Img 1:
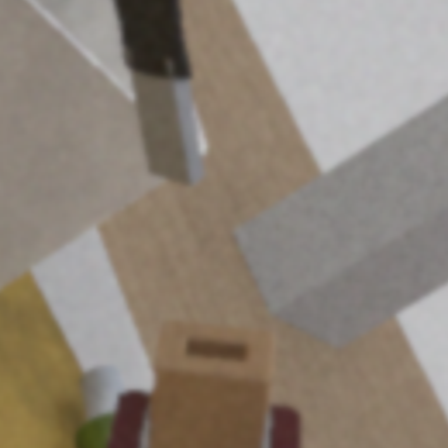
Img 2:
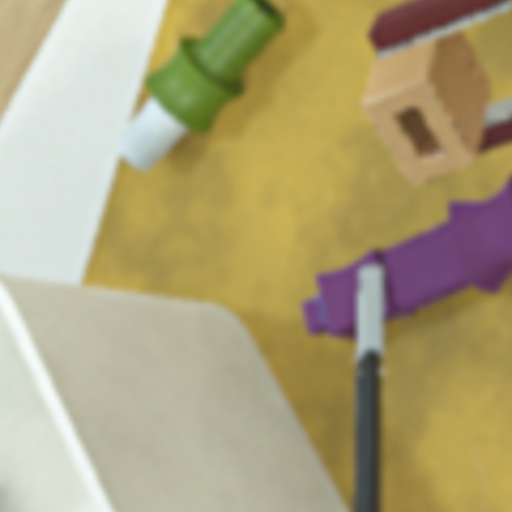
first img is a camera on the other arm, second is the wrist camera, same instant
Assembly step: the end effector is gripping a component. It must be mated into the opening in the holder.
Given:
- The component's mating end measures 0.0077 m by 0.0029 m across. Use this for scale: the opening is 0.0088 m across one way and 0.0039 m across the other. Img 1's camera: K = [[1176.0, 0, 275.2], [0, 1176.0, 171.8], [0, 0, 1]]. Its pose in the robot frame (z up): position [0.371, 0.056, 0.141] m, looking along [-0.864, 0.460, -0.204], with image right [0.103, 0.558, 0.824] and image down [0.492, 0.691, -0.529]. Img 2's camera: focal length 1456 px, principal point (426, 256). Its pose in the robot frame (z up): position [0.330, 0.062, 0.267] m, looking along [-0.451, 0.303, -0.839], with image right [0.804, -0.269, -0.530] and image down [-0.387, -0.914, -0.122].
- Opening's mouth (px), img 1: (216, 348)
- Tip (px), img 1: (176, 175)
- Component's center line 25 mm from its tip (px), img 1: (147, 10)
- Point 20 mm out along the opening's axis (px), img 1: (229, 228)
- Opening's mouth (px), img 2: (418, 134)
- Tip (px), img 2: (370, 283)
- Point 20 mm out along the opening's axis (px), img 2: (397, 213)
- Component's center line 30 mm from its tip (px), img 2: (367, 459)
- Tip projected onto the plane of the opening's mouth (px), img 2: (394, 193)
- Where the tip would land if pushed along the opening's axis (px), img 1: (165, 306)
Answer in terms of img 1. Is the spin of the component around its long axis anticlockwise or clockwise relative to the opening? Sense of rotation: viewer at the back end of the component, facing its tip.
Clockwise
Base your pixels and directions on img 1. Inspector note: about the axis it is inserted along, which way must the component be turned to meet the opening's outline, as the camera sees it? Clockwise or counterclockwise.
counterclockwise
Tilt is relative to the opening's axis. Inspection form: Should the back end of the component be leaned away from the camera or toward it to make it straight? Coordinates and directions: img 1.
The back end should be leaned 3° away from the camera.
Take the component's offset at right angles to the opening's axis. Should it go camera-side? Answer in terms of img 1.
Yes.
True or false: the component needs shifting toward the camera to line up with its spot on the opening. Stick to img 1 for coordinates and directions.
True
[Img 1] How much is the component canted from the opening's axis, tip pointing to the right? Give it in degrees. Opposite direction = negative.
13
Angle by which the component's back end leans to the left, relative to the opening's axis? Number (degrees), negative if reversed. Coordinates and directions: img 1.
13
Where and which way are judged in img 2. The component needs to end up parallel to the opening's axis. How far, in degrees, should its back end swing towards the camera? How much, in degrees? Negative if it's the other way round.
7
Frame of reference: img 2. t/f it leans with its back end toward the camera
false
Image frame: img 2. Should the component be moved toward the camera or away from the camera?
toward the camera
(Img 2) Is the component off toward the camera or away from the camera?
away from the camera
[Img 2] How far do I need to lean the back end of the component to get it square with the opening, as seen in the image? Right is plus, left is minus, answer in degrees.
-11°
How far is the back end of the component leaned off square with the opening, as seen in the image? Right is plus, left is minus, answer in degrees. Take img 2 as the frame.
11°
